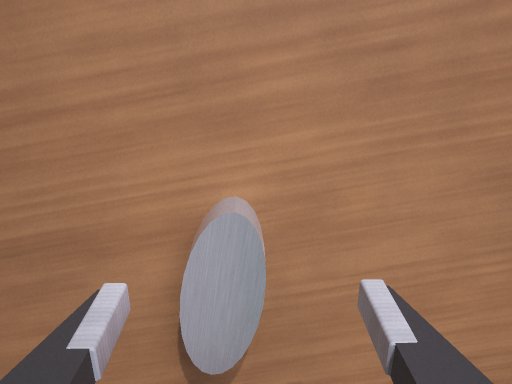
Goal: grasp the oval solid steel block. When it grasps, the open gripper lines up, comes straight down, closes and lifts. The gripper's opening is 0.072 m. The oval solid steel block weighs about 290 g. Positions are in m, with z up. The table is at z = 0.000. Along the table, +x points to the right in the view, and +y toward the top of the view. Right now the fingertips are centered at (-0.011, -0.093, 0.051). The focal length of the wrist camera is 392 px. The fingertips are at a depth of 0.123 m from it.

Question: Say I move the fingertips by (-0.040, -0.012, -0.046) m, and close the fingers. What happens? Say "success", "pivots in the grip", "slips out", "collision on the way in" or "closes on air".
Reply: collision on the way in

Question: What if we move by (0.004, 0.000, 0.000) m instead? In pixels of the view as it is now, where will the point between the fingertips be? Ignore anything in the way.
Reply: (256, 295)

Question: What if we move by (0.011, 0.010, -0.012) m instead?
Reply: (276, 249)

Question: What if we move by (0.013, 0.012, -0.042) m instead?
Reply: (276, 207)

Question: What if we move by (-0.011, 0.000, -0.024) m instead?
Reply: (216, 256)

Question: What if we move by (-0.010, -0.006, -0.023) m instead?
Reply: (217, 271)

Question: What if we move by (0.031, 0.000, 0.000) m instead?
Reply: (342, 292)

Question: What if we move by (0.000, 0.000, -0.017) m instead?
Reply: (244, 266)
